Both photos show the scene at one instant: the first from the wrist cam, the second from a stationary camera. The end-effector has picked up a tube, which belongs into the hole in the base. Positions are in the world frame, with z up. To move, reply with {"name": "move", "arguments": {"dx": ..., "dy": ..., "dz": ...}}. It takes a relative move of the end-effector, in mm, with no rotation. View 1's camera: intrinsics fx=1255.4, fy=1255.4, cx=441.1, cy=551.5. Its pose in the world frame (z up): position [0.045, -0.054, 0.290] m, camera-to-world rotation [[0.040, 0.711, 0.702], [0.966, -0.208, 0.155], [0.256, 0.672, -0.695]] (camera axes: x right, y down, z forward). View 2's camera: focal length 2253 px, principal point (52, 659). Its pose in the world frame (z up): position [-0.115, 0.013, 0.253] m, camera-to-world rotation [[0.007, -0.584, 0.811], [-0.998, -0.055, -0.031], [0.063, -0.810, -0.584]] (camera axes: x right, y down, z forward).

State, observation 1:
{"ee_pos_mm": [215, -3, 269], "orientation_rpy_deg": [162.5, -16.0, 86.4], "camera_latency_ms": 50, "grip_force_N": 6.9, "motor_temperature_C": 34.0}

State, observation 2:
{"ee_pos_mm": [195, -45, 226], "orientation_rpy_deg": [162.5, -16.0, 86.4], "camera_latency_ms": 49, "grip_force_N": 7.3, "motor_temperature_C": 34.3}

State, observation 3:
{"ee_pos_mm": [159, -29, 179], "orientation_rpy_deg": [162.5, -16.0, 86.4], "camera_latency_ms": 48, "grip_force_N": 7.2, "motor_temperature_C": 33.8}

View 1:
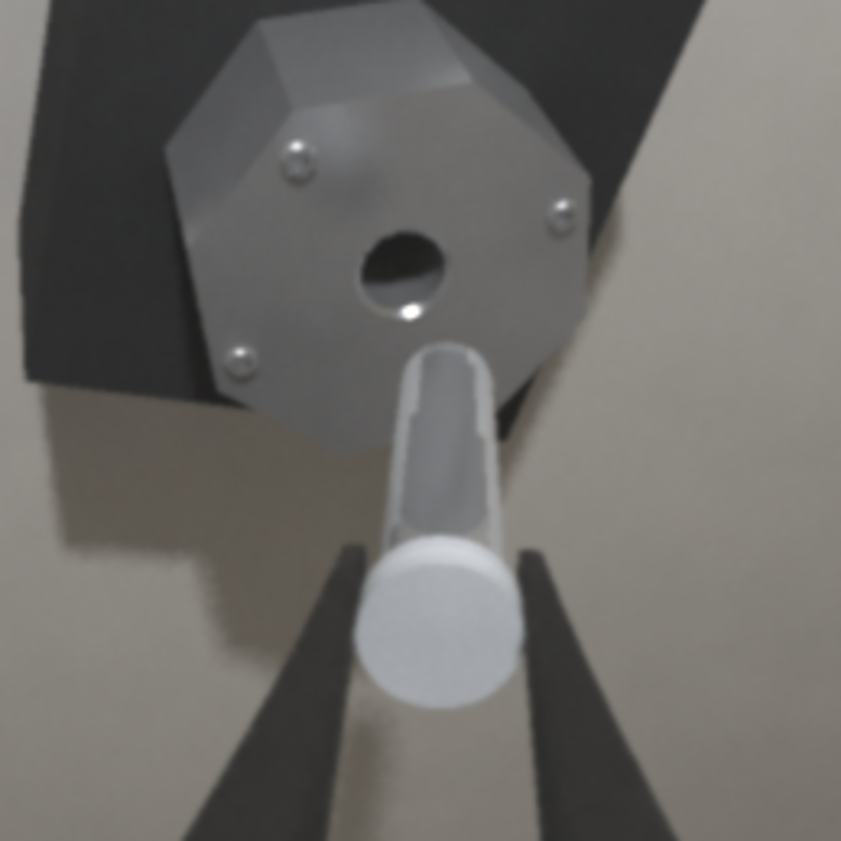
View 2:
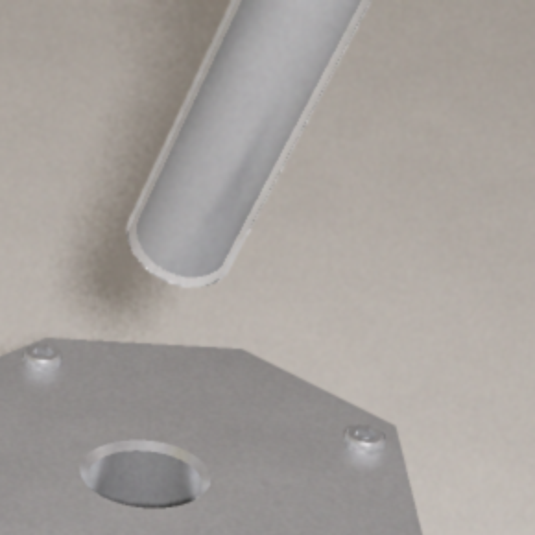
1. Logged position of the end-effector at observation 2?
[195, -45, 226]

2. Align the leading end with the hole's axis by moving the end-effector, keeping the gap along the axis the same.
{"name": "move", "arguments": {"dx": 0, "dy": 1, "dz": 0}}

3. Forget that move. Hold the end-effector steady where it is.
{"name": "move", "arguments": {"dx": 0, "dy": 0, "dz": 0}}
